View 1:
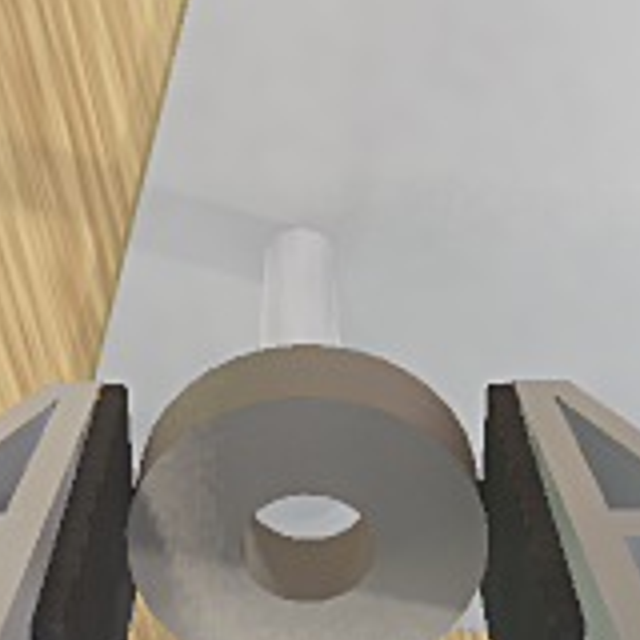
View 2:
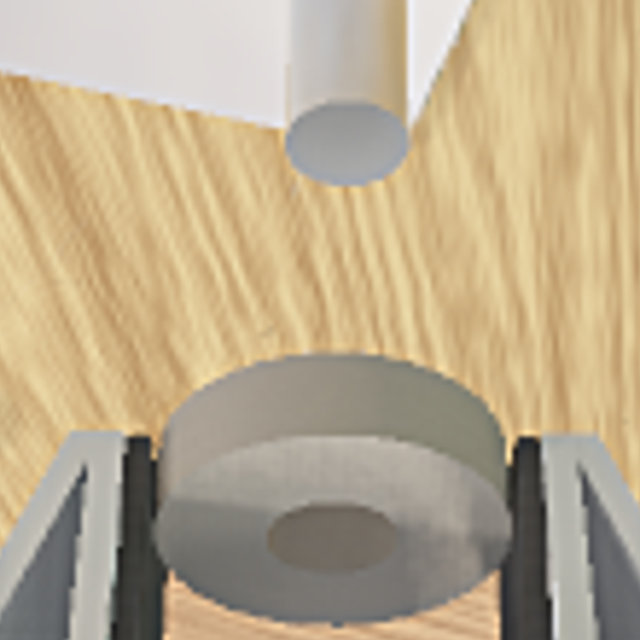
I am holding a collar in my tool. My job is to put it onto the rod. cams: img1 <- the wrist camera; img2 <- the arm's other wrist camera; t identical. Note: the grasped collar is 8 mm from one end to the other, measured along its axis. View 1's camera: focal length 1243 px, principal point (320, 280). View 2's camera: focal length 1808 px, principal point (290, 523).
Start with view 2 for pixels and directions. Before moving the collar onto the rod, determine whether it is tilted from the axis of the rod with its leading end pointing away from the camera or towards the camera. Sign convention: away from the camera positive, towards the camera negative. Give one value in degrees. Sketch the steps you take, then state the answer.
If it were straight, the collar would be seen about 57° from end-on
It's seen about 55° from end-on
Its rear end leans 57 - 55 = 2° towards the camera, so its leading end points away from the camera
Answer: +2

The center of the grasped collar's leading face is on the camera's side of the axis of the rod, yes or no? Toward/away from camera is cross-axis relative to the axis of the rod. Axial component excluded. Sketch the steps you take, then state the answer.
View 2: leading end at (332, 456), rod at (347, 144)
View 1: leading end at (308, 488), rod at (298, 481)
Let g be the gap along the axis, d the offset away from view 2's camera, and s the offset to the right in view 2
s ≈ -1.1 mm
In view 2 it looks 23.9 mm out along the axis: 0.74 g + 0.68 d = 23.9
In view 1 it looks 0.6 mm out along the axis: 0.56 g - 0.83 d + 0.01 s = 0.6
Solving: g = 20.4 mm, d = 13.0 mm
Answer: no

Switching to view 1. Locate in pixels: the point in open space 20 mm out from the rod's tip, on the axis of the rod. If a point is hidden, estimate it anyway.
(296, 614)

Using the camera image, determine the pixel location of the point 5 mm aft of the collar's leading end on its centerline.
(307, 528)

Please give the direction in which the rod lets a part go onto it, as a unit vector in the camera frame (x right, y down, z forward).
[-0.01, -0.42, 0.91]

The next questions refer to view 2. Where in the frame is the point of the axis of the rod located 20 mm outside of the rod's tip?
(346, 353)

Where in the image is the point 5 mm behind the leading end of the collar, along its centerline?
(332, 510)

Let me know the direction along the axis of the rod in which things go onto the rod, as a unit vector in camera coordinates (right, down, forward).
[0.02, -0.86, 0.51]

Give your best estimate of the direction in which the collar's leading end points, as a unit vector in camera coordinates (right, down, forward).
[0.00, -0.84, 0.54]

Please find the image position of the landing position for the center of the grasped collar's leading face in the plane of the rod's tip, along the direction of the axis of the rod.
(333, 252)

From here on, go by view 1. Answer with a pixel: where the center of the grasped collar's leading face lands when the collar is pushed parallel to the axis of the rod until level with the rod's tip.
(307, 365)

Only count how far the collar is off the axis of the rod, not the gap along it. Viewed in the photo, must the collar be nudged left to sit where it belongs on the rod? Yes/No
Yes
